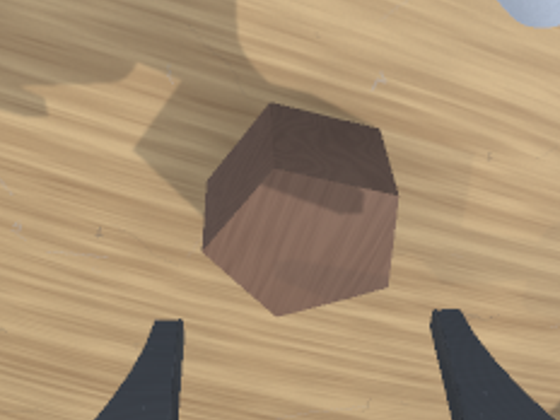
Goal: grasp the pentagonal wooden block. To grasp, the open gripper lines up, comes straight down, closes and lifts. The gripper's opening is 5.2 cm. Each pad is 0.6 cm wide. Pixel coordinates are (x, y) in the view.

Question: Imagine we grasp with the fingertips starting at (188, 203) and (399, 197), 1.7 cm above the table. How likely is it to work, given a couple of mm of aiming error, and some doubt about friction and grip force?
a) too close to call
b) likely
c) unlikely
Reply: b
